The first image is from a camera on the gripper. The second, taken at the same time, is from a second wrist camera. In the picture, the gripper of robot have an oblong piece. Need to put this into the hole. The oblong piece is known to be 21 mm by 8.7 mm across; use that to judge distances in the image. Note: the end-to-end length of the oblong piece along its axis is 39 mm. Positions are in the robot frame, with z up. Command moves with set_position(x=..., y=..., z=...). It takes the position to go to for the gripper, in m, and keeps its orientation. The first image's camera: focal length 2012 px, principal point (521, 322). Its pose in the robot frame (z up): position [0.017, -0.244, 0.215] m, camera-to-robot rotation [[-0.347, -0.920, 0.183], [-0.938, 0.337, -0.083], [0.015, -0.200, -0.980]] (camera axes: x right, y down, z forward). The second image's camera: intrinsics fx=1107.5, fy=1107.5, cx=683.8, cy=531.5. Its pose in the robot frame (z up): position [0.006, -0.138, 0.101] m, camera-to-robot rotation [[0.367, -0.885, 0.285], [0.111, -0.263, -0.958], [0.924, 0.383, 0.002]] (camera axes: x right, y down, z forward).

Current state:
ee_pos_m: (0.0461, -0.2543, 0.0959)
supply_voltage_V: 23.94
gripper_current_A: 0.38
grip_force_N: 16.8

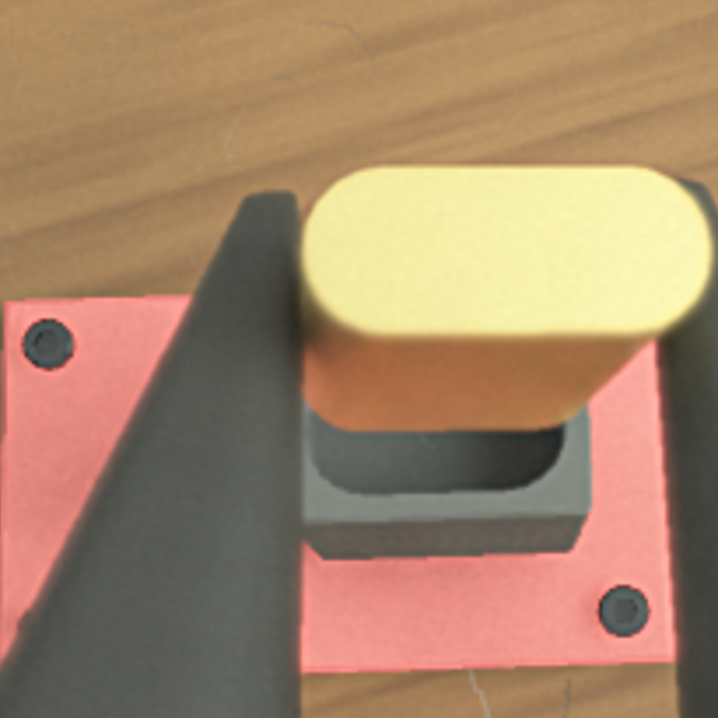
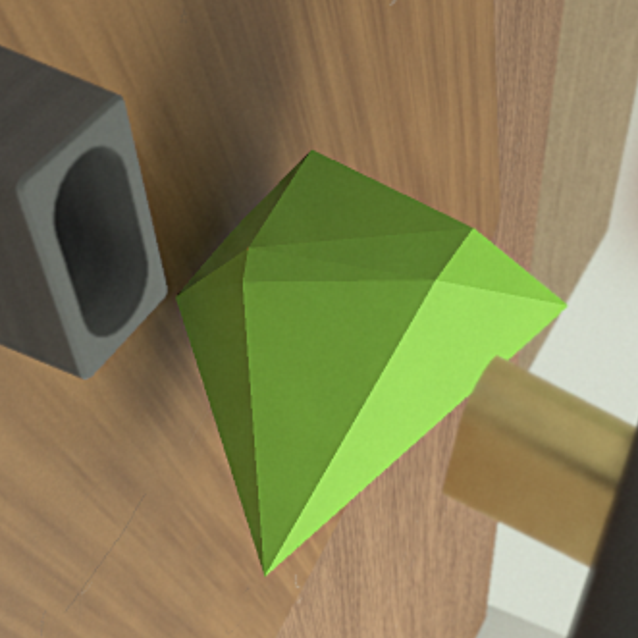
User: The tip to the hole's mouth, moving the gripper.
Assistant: set_position(x=0.0487, y=-0.2530, z=0.0529)
